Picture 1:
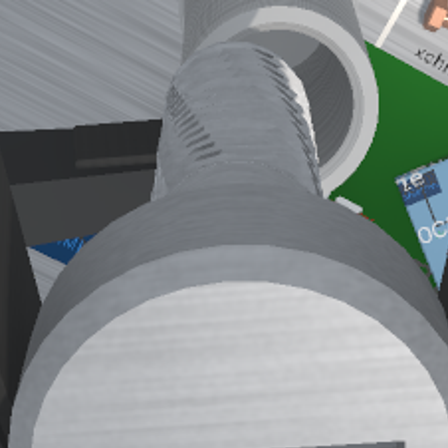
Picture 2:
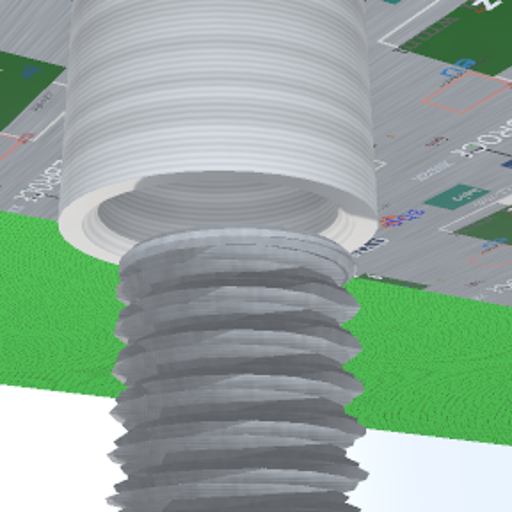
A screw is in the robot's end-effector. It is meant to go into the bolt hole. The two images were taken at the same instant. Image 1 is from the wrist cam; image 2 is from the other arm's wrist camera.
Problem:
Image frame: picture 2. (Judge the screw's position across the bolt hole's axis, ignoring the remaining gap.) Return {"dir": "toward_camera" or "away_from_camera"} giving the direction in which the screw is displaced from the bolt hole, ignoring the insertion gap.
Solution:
{"dir": "toward_camera"}
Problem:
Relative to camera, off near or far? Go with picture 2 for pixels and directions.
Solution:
Near
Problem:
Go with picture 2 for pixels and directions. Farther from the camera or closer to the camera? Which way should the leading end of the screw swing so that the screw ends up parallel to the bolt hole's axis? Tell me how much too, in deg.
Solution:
0°
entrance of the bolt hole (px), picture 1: [277, 111]
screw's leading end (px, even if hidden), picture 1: [235, 112]
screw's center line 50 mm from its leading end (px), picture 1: [238, 264]
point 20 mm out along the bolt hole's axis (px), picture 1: [282, 161]
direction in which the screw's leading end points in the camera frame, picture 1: [0.01, -0.57, 0.82]
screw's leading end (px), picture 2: [236, 260]
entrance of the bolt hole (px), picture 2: [218, 229]
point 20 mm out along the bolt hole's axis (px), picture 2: [218, 468]
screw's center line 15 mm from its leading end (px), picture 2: [237, 451]
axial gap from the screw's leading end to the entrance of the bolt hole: 5 mm
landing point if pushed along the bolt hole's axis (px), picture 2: [236, 206]
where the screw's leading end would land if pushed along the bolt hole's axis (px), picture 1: [235, 102]
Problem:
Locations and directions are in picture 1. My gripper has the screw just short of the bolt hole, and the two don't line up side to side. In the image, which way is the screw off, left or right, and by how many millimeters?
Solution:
Left, 6 mm
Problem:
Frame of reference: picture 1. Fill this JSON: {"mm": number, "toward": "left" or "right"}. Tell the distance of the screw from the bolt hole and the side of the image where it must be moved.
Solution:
{"mm": 6, "toward": "right"}
